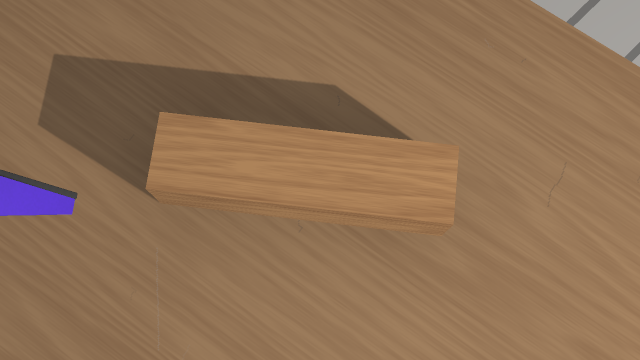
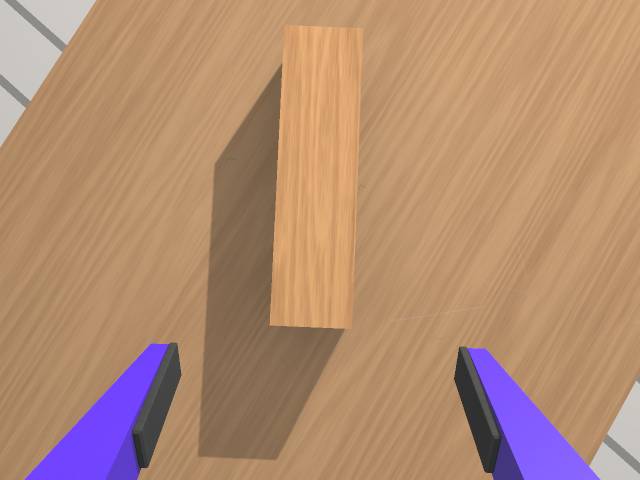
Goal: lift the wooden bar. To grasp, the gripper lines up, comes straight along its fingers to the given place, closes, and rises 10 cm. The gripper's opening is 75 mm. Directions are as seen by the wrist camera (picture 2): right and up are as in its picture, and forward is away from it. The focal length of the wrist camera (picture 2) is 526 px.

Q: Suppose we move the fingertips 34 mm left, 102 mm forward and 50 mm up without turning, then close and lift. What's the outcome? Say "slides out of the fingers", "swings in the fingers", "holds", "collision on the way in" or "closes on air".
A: collision on the way in

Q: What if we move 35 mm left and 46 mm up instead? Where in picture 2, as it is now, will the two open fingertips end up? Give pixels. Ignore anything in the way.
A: (51, 187) and (327, 191)

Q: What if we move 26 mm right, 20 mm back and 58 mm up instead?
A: (267, 127) and (588, 131)

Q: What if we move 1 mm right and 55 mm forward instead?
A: (220, 325) and (419, 328)
